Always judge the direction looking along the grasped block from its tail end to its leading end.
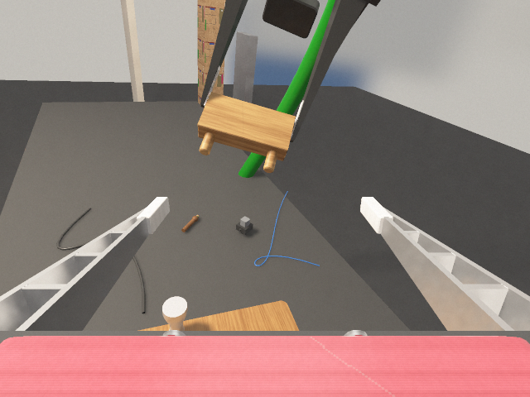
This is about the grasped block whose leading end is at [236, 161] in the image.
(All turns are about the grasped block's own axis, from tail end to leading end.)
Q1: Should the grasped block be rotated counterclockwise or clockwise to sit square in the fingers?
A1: Counterclockwise
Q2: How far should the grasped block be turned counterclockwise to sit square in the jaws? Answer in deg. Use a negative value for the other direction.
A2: 6
